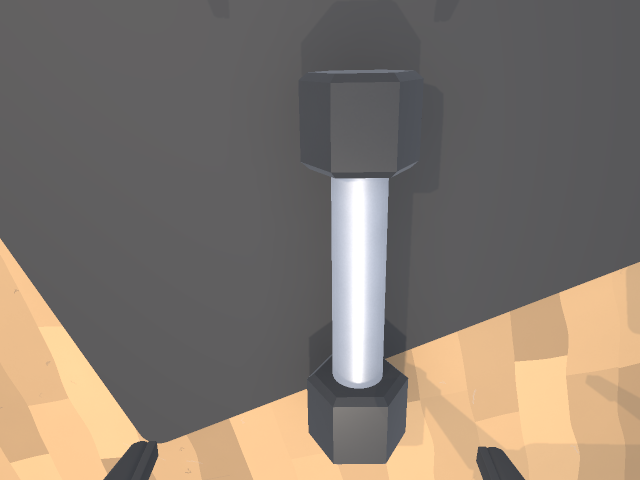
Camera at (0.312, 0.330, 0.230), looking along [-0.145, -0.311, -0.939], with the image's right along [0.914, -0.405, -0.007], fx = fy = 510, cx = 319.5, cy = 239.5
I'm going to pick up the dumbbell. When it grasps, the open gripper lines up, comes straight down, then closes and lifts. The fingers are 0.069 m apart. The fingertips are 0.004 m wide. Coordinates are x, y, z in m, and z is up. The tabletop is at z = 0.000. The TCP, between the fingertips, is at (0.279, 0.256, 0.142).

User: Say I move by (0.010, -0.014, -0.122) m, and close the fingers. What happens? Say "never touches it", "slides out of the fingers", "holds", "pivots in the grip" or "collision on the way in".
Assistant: holds
